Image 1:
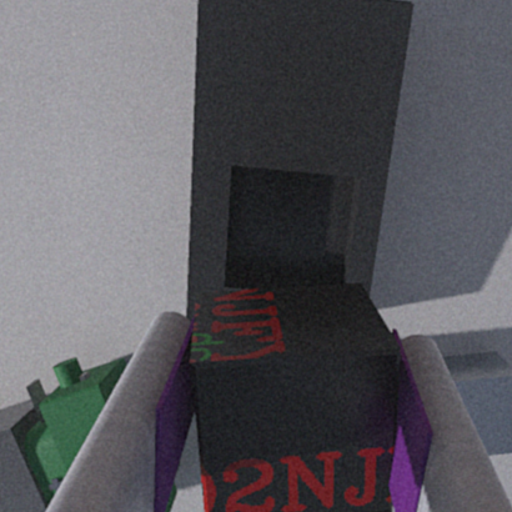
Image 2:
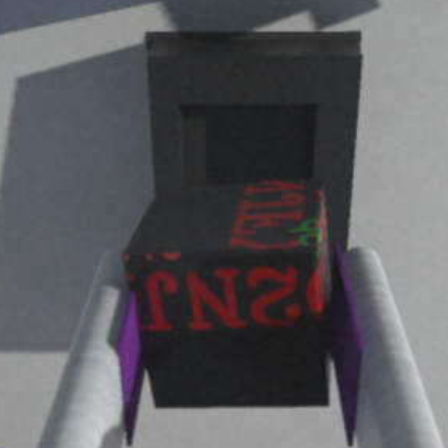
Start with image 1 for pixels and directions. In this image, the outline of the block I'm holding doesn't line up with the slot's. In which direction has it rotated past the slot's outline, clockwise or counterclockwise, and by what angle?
Counterclockwise, 7°.
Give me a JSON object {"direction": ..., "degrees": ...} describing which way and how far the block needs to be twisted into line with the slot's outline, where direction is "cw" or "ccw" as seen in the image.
{"direction": "cw", "degrees": 7}
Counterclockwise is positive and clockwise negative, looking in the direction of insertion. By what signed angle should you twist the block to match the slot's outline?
-7°
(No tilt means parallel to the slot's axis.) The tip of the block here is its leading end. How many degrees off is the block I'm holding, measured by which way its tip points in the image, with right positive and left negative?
-7°
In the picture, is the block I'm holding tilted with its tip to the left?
Yes
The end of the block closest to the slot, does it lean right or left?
It leans left.
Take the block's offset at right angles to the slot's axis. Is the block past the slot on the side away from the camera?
Yes
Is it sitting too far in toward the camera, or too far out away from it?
Too far out away from it
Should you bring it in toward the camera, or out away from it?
In toward the camera
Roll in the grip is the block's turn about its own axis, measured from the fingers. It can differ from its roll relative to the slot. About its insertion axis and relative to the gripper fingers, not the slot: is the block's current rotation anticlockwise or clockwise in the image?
anticlockwise
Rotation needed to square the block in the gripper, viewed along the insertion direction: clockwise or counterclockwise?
Clockwise
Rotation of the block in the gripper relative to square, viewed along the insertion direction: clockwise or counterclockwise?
Counterclockwise
